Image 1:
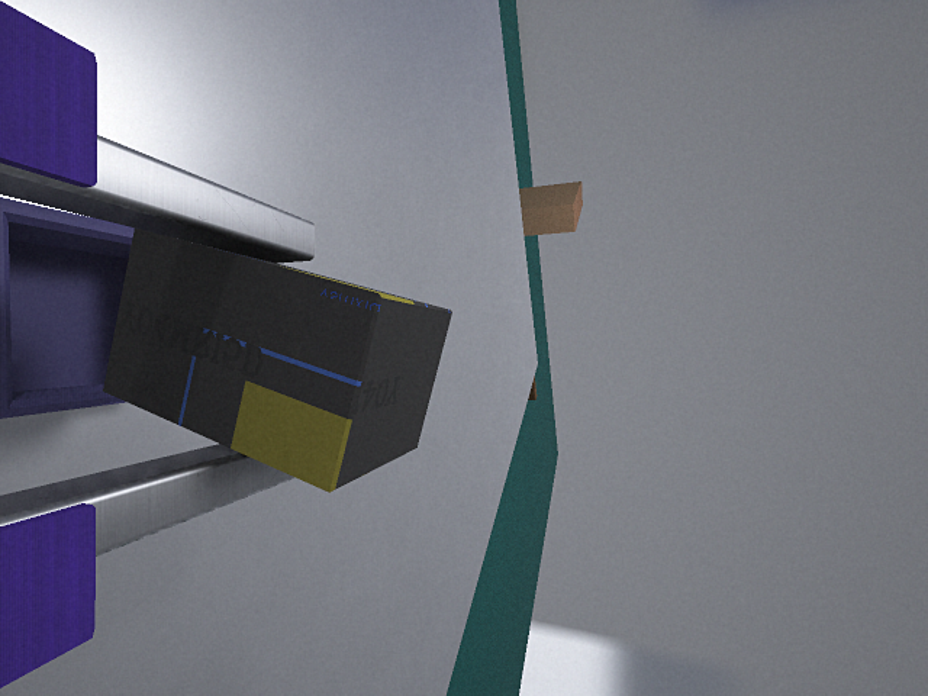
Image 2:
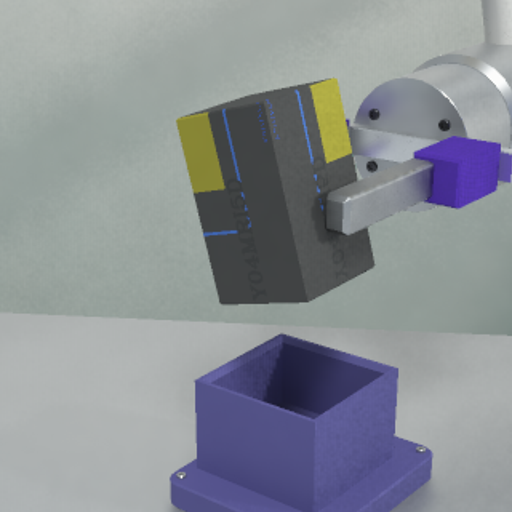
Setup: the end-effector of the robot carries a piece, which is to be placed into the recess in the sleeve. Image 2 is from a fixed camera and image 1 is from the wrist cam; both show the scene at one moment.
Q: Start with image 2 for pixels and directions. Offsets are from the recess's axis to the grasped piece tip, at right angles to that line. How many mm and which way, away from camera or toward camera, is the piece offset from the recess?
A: 1.3 mm away from the camera.
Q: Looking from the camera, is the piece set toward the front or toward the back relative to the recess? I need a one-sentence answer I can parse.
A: It is set toward the back.
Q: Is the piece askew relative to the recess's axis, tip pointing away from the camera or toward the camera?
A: Toward
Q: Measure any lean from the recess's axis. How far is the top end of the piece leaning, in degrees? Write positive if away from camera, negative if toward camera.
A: +9°
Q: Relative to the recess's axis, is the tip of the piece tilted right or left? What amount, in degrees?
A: 13° right
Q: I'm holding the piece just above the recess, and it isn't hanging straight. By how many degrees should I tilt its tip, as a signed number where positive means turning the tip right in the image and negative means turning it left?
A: -13°
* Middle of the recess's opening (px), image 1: (111, 315)
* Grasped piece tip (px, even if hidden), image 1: (192, 315)
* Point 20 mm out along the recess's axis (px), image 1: (155, 314)
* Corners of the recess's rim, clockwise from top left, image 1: (12, 220), (180, 253), (183, 383), (17, 400)
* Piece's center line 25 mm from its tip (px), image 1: (256, 337)
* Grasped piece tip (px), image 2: (297, 286)
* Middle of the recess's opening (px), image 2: (296, 374)
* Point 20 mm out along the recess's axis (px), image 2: (297, 327)
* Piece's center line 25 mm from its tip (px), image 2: (283, 223)
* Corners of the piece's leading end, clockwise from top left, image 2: (223, 304), (288, 272), (372, 267), (307, 302)
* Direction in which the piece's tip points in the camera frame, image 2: [0.25, 0.94, 0.26]
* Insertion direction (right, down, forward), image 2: [0.04, 0.90, 0.43]
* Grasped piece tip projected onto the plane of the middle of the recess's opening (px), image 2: (296, 372)
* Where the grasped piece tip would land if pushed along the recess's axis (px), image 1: (108, 318)
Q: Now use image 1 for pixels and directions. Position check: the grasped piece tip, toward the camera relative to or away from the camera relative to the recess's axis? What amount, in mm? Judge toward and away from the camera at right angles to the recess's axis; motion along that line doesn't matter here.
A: 1.0 mm toward
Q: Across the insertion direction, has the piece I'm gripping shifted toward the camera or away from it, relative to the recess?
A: It has shifted toward the camera.
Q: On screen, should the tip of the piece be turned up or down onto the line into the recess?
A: down
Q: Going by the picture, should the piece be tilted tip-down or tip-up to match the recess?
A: tip-down
